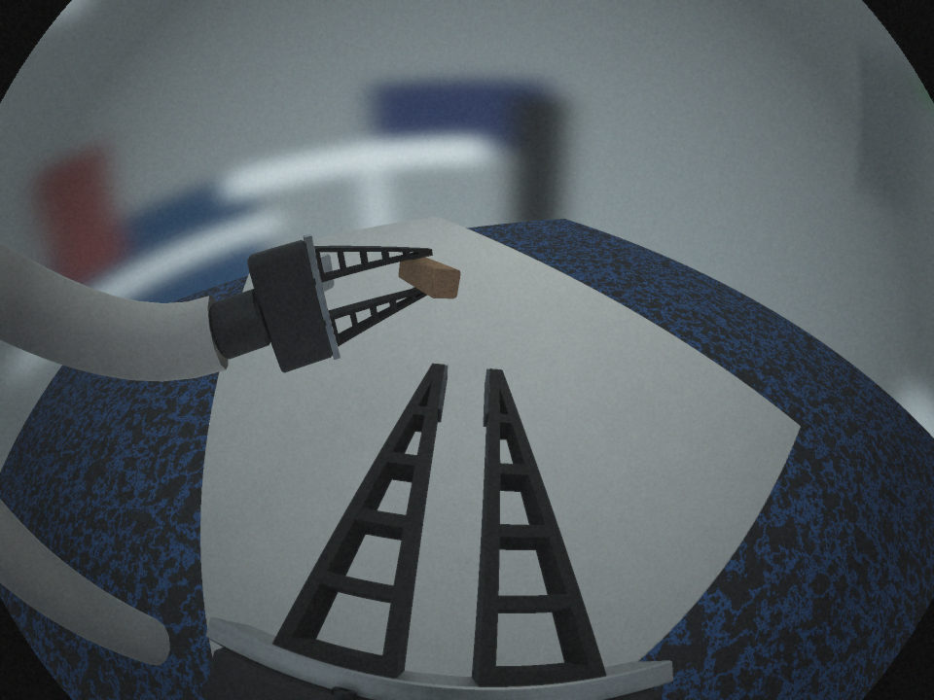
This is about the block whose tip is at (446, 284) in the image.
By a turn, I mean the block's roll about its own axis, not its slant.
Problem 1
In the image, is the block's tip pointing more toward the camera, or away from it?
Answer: Toward
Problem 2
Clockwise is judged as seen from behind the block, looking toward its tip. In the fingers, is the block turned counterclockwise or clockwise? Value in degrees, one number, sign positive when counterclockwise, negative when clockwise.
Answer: +15
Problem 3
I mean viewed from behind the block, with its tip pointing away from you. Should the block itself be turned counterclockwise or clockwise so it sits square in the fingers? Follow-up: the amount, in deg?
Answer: Clockwise, 15°
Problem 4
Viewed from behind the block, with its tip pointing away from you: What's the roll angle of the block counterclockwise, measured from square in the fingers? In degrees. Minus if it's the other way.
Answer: +15
